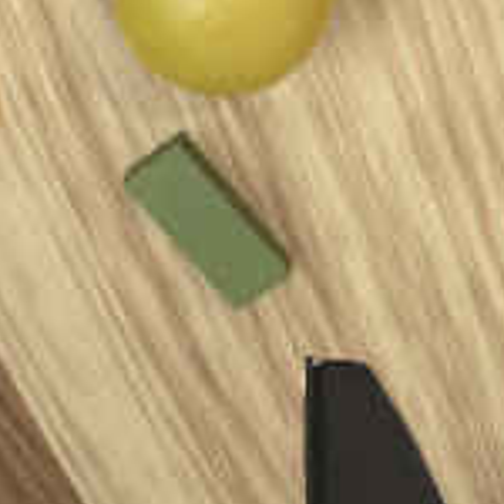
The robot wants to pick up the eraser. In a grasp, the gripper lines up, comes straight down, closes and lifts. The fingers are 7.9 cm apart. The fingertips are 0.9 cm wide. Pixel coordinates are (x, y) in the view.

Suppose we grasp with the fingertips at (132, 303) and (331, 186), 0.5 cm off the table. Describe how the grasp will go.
It's held firmly, and lifts cleanly.
